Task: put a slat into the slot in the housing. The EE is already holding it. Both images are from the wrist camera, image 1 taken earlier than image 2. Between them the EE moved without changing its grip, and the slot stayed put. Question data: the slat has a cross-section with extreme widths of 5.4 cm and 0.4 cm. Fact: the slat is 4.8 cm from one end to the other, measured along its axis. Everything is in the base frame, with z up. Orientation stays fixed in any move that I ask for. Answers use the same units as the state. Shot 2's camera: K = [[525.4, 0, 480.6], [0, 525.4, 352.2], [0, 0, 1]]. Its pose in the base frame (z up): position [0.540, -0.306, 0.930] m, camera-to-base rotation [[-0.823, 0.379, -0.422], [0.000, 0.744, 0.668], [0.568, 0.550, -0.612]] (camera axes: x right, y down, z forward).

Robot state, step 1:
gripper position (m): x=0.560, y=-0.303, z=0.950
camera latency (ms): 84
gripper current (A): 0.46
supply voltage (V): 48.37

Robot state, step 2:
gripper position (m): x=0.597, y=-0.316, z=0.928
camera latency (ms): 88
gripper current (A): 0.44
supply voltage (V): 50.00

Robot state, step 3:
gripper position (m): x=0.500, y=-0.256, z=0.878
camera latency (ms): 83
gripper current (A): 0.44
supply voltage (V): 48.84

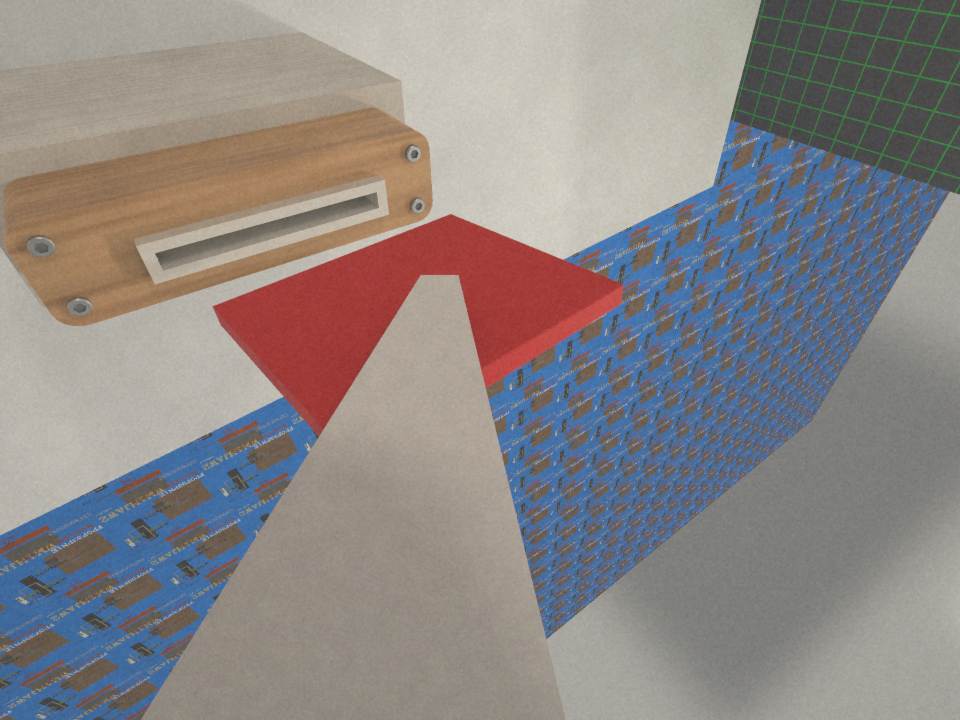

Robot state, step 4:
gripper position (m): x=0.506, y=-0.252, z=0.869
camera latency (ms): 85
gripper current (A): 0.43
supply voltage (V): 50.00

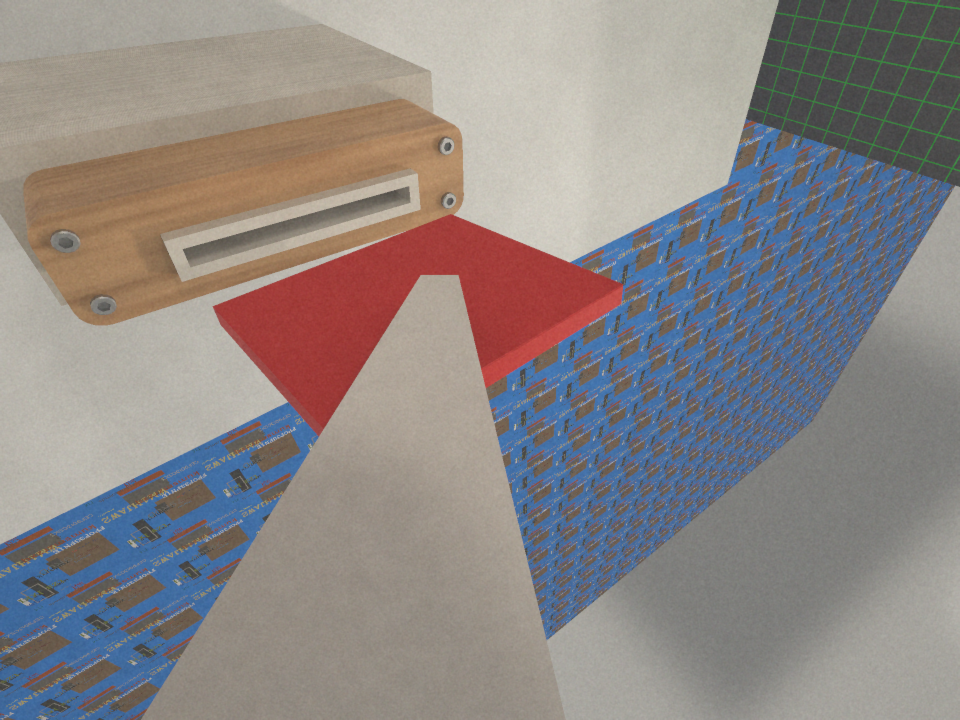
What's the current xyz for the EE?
x=0.506, y=-0.252, z=0.869

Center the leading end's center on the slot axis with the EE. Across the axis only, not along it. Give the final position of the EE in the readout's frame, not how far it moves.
x=0.506, y=-0.250, z=0.869

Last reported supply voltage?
50.00 V

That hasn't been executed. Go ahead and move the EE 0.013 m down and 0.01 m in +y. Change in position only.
x=0.000, y=0.010, z=-0.013

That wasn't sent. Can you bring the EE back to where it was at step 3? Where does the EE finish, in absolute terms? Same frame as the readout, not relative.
x=0.500, y=-0.256, z=0.878
